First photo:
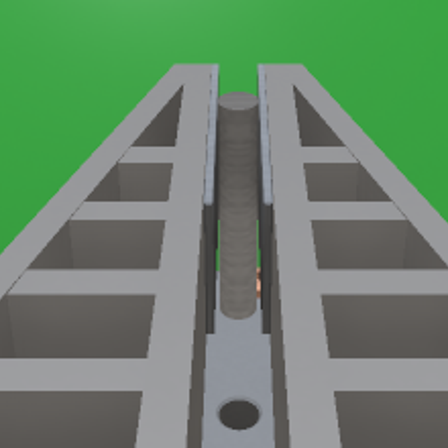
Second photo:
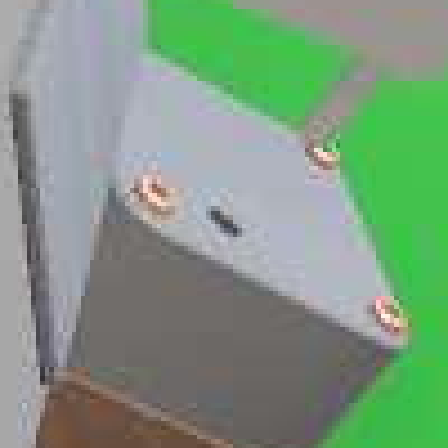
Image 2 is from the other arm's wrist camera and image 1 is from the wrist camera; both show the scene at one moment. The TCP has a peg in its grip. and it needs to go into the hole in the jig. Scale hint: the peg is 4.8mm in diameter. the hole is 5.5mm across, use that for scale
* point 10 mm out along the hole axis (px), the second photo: (270,167)
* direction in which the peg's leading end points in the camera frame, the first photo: [0.00, 0.90, 0.44]
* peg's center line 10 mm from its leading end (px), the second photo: (354,82)
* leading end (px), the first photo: (238,307)
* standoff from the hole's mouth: 16 mm
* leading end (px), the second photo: (308,137)
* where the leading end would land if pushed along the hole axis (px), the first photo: (238,403)
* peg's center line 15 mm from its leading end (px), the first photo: (238,209)
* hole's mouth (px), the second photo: (225,221)
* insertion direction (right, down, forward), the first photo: [0.00, 0.90, 0.44]
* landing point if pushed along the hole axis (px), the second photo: (234,226)
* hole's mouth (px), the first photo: (239,412)
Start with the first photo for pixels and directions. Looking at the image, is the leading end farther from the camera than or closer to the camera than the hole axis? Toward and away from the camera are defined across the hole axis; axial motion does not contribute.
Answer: farther
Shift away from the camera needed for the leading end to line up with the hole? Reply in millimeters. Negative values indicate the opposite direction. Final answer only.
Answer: -2
